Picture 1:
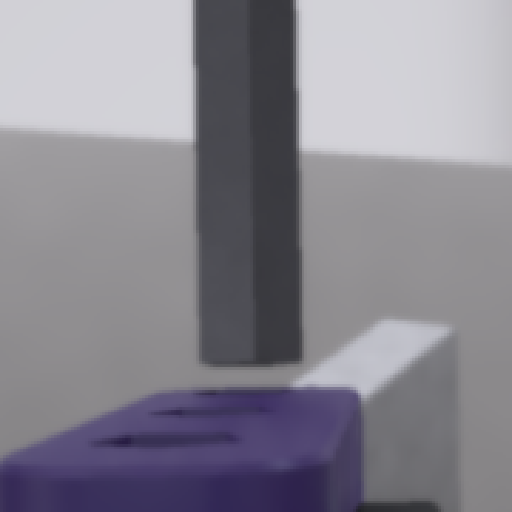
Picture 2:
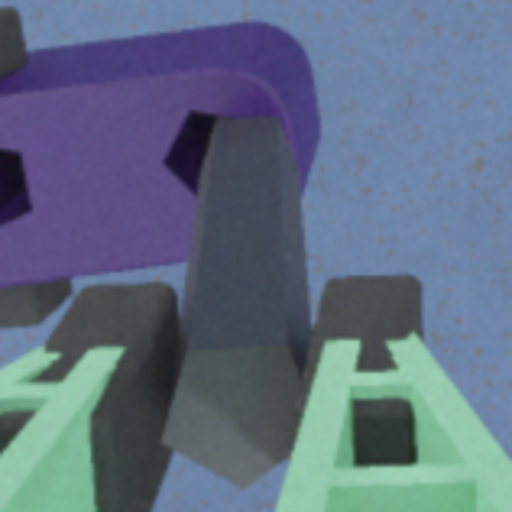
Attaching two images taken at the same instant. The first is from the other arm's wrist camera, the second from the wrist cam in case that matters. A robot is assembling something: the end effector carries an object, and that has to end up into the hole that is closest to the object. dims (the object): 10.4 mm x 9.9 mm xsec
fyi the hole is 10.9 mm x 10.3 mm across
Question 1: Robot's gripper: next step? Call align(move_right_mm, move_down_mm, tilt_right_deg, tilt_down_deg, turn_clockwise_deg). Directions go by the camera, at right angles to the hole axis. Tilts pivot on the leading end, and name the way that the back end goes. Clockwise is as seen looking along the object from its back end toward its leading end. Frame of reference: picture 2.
align(-4.1, 0.3, -6, 1, 11)
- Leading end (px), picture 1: (249, 364)
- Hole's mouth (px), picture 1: (244, 392)
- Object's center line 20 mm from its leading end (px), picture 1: (246, 167)
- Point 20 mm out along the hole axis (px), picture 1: (238, 188)
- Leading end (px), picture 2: (249, 158)
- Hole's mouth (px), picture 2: (214, 156)
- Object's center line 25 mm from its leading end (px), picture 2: (247, 215)
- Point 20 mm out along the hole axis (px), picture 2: (188, 202)
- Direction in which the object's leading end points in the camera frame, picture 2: [-0.14, -0.21, 0.97]
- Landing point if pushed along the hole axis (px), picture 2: (251, 152)
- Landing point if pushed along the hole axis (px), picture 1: (250, 389)

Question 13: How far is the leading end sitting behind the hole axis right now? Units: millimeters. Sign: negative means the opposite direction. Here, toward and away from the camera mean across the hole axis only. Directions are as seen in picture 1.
4

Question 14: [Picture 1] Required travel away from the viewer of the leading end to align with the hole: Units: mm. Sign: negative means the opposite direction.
-4
